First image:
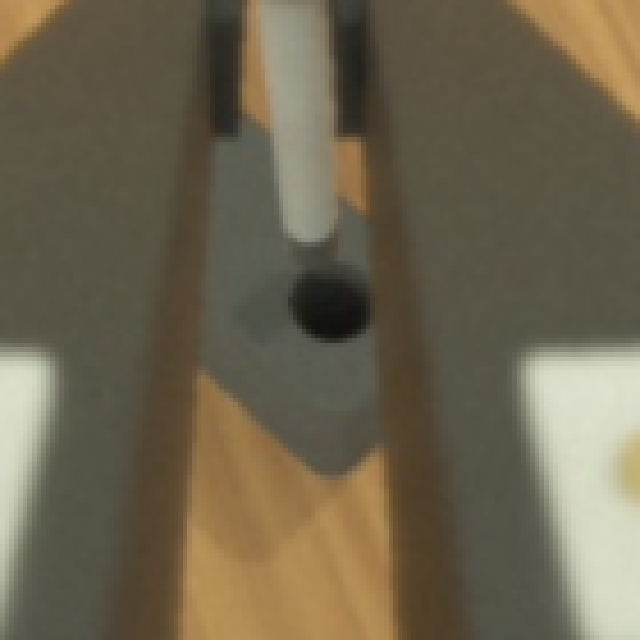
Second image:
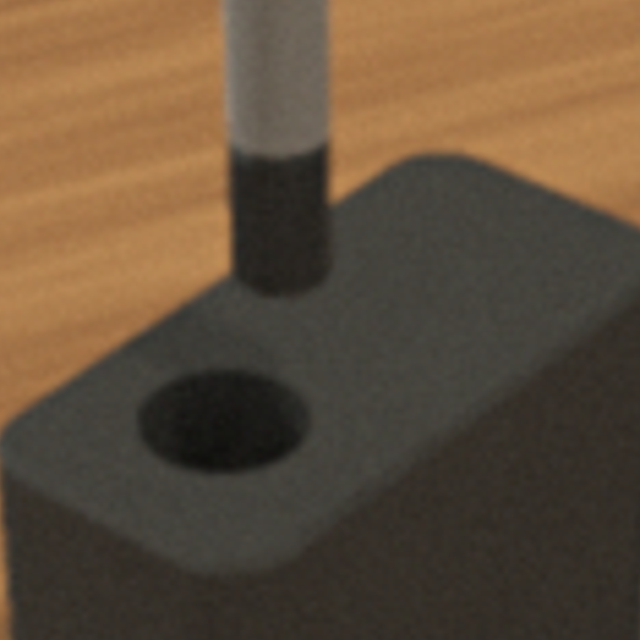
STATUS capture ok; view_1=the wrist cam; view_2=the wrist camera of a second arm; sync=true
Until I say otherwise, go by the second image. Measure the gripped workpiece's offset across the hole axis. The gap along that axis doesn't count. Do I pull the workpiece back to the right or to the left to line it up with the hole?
left

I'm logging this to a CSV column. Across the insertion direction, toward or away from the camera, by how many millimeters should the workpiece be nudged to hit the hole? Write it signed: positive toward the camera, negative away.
3.4
